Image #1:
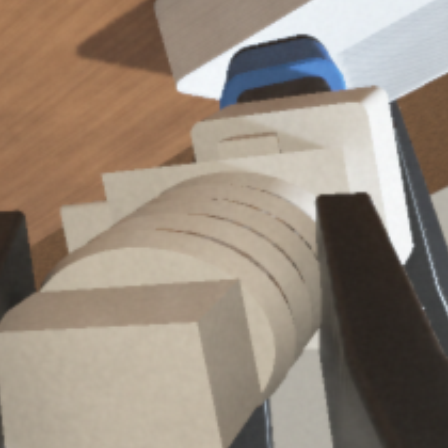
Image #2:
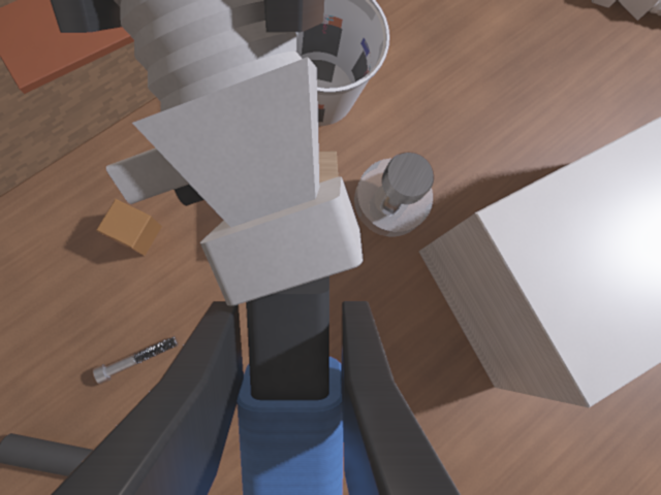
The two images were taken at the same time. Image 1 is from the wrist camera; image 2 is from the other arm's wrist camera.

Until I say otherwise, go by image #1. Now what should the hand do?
Tilt the grasped attachment's tail end 19° to the right and 3° toward the top of the picture, pivoting on its leading end. Shift the grasped attachment 2.9 mm to the left and 2.7 mm toward the top of the picture. Then guide it straight on.

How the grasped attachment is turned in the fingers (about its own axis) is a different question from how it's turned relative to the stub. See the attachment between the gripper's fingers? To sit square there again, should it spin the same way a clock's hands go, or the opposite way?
It should spin the same way as a clock's hands, by 8°.

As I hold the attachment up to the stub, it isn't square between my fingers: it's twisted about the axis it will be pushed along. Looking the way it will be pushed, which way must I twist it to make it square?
Clockwise

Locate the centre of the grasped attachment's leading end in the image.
(315, 179)

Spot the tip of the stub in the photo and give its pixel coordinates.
(294, 155)

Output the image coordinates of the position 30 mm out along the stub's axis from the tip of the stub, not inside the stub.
(302, 206)

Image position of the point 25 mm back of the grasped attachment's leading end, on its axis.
(258, 234)

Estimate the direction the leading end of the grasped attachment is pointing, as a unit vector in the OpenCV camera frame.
[0.33, -0.20, 0.92]

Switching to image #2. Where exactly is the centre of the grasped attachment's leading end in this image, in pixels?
(299, 264)

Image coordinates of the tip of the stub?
(289, 278)

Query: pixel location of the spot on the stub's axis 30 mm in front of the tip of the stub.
(285, 123)

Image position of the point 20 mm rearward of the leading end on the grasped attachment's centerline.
(261, 164)

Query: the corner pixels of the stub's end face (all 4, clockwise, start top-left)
(255, 266), (329, 266), (329, 294), (242, 294)

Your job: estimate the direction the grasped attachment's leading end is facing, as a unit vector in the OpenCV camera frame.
[0.33, 0.91, 0.26]

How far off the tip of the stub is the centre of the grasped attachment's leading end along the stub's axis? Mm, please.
4.1 mm

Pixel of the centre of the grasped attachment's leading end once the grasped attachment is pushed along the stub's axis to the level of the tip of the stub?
(300, 284)

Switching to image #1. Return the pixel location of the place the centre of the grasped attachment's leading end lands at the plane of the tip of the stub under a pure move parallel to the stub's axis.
(314, 173)

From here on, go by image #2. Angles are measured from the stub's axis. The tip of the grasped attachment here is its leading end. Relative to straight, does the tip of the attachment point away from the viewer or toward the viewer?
toward

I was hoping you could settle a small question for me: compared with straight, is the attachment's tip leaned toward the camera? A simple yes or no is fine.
Yes
